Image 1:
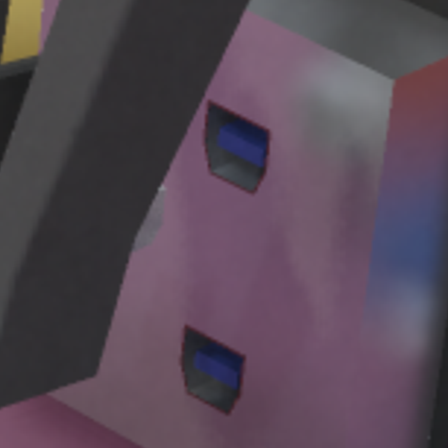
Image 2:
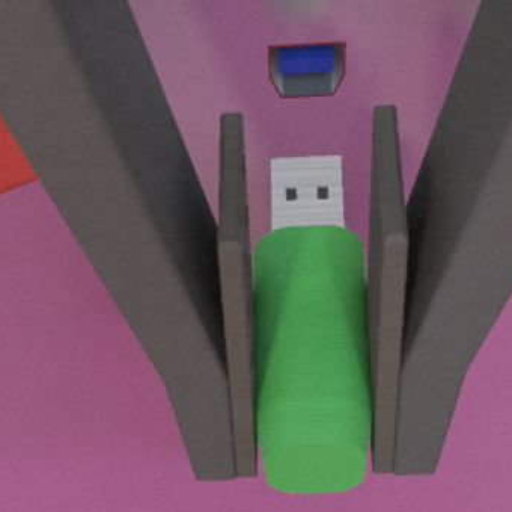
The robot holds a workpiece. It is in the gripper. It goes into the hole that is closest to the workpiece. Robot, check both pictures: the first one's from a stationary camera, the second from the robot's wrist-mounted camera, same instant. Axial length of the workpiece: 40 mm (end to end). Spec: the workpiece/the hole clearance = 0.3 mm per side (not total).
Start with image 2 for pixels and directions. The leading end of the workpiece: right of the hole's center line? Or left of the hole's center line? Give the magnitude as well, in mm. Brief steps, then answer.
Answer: Leading end at (305, 177), hole at (307, 70)
Gap along the axis ≈ 15.2 mm
Pushed straight in, it lands at (302, 81)
Its miss has a component of 4.5 px left
Scale that way ≈ 8.24 px/mm
Offset = 4.5 / 8.24 = 0.5 mm
=> 0.5 mm left

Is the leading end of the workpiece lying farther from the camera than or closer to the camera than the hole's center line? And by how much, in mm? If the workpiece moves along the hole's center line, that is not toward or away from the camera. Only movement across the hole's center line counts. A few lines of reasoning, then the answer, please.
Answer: Image 2: leading end at (305, 177), hole at (307, 70)
Image 1: leading end at (136, 203), hole at (235, 149)
Let g be the gap along the axis, d the offset away from image 2's camera, and s the offset to the right in image 2
s ≈ -0.5 mm
In image 2 it looks 11.8 mm out along the axis: 0.7 g + 0.72 d = 11.8
In image 1 it looks 1.0 mm across the axis (down is positive): 0.78 d + 0.63 s = 1.0
Solving: g = 15.1 mm, d = 1.7 mm
=> 1.7 mm farther

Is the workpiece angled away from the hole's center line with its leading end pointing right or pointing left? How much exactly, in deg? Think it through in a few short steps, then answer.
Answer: Leading end at (305, 177)
30 mm back along its center line: (312, 392)
If it were straight, that would be at (312, 392)
The difference has a component of 0.0 px left
At about 9.33 px/mm, that's 0.0 / 9.33 = 0.0 mm
Its back end leans asin(0.0 / 30) = 0° that way
=> 0°
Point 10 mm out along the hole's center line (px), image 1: (174, 176)
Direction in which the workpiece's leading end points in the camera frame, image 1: [0.64, -0.37, 0.67]
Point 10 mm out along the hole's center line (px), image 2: (309, 132)
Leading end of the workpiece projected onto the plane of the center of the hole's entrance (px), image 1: (230, 161)
